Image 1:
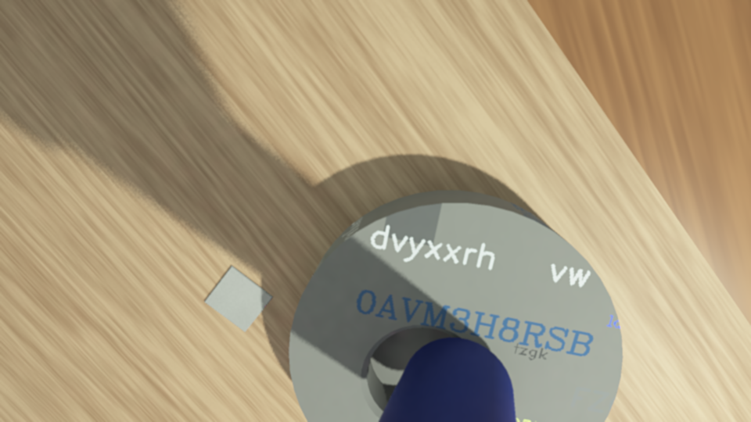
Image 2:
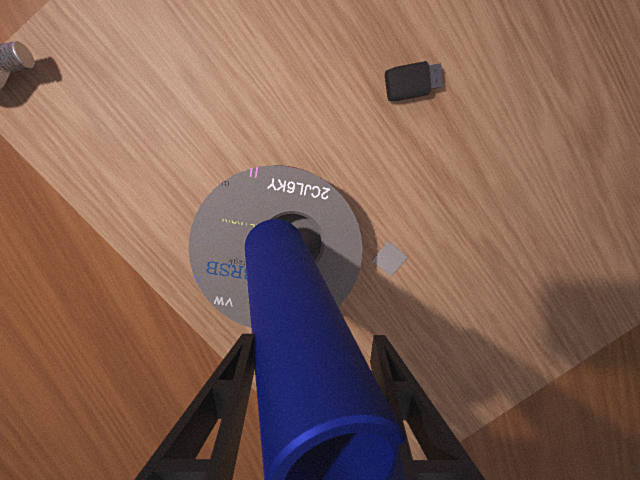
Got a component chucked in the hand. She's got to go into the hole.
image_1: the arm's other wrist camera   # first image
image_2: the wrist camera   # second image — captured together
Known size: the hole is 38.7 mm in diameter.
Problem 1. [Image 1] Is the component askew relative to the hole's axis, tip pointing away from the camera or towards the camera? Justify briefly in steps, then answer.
If it were straight, the component would be seen about 34° from end-on
It's seen about 24° from end-on
Its rear end leans 34 - 24 = 10° towards the camera, so its tip points away from the camera
=> Away
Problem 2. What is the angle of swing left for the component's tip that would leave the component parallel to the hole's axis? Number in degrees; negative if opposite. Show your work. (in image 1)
Tip at (456, 391)
10 mm back along its center line: (453, 405)
If it were straight, that would be at (459, 410)
The difference has a component of 5.2 px left
At about 3.23 px/mm, that's 5.2 / 3.23 = 1.6 mm
Its rear end leans asin(1.6 / 10) = 9° that way, so its tip points right
=> 9
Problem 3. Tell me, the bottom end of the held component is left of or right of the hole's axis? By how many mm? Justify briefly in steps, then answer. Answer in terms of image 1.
Tip at (456, 391), hole at (421, 381)
Gap along the axis ≈ 6.1 mm
Pushed straight in, it lands at (454, 381)
Its miss has a component of 32.4 px right
Scale that way ≈ 2.9 px/mm
Offset = 32.4 / 2.9 = 11.2 mm
=> Right, 11.2 mm
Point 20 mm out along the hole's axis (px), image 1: (423, 418)
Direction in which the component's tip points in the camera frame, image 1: [0.25, -0.05, 0.97]
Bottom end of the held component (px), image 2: (274, 246)
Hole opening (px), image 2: (292, 243)
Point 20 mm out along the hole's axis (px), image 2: (291, 251)
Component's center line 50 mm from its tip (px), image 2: (286, 287)
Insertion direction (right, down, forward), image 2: [-0.06, -0.23, 0.97]
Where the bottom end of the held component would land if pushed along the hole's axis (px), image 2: (275, 244)
